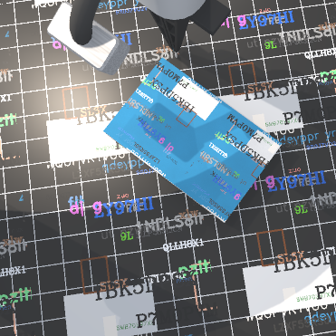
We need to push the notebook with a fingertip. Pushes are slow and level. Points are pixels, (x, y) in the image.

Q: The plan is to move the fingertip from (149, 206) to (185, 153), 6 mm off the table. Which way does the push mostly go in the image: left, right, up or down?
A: up

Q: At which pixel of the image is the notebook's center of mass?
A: (192, 138)

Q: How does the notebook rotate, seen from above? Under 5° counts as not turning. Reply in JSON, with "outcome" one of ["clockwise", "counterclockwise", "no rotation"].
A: {"outcome": "no rotation"}
